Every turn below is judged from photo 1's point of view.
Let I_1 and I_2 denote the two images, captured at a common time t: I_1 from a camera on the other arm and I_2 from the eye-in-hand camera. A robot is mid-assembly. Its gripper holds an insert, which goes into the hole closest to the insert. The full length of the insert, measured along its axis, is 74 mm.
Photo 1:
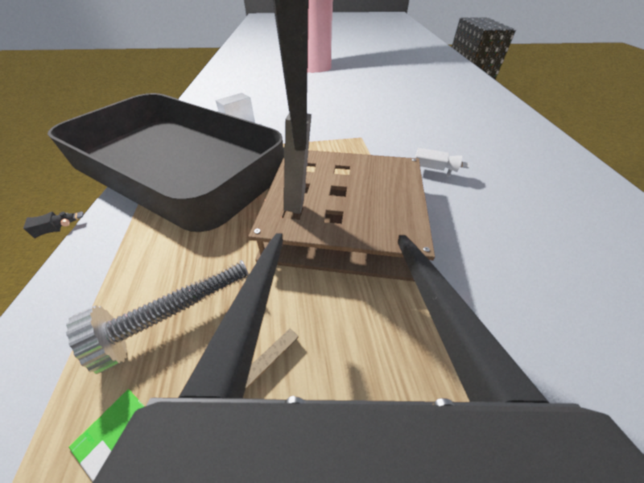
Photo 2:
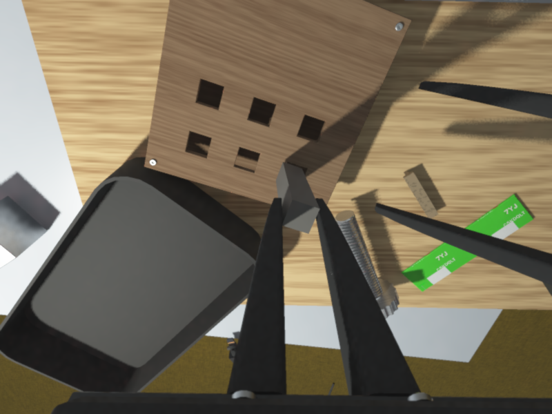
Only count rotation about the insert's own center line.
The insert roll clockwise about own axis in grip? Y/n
yes
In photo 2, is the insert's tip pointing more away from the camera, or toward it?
away
